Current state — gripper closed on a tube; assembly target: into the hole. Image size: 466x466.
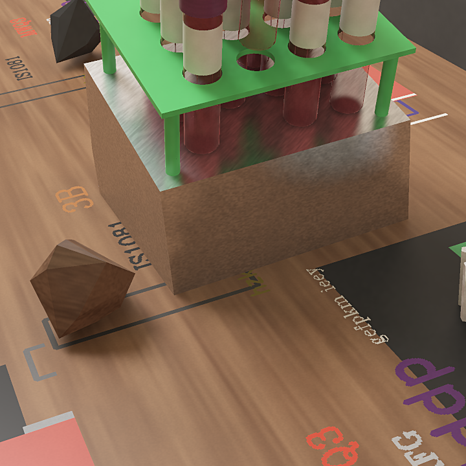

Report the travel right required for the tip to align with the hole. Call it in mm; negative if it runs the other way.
0

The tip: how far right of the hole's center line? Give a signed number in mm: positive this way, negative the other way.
0

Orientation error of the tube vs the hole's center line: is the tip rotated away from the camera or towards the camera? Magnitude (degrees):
0°

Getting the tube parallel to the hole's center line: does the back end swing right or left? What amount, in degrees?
left, 2°

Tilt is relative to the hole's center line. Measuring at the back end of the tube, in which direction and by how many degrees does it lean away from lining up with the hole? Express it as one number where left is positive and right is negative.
-2°

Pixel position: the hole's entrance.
[255, 59]

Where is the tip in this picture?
[256, 40]

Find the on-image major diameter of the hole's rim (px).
39 px

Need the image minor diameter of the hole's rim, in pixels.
23 px

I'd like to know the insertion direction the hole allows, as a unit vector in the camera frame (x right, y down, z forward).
[-0.03, 0.70, 0.71]

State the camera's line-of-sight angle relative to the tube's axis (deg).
56°

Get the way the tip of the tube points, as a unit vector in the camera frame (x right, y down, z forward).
[-0.07, 0.70, 0.71]

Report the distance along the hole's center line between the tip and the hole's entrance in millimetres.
7 mm

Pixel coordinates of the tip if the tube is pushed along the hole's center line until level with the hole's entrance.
[255, 59]

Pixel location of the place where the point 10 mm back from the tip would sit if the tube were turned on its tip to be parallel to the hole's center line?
[258, 14]
